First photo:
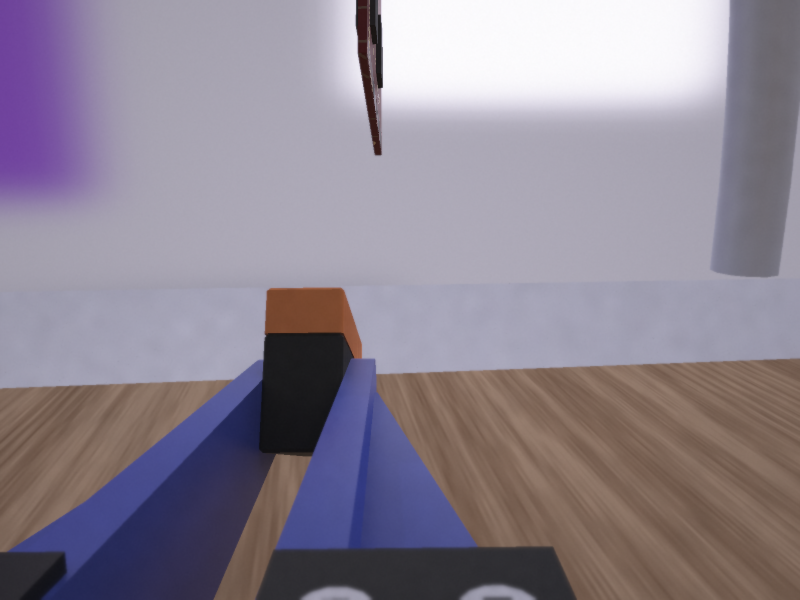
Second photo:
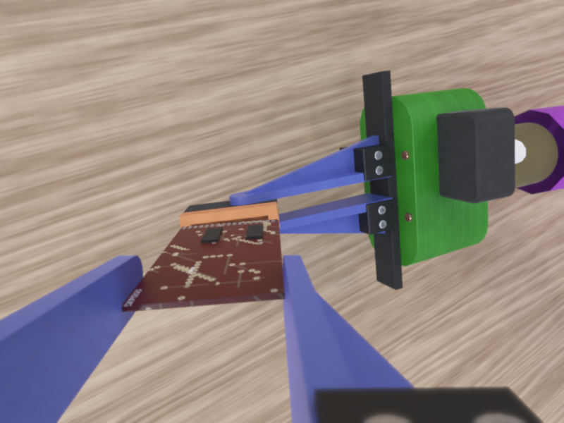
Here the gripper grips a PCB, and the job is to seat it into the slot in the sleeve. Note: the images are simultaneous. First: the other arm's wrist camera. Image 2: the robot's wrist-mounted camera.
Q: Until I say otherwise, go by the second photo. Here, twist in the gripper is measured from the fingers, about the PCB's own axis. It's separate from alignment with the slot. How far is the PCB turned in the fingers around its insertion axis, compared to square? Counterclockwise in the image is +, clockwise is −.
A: 4.7°
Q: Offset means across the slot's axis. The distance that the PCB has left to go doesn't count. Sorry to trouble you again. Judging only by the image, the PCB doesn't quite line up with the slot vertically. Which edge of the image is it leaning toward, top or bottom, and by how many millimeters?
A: Top, 10 mm
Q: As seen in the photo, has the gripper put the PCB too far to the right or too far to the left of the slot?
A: It has put it too far to the right.
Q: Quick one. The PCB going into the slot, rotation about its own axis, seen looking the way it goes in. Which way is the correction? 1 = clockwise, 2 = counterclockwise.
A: 2
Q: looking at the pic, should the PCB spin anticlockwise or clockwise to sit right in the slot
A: anticlockwise
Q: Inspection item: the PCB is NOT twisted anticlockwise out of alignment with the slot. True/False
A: True
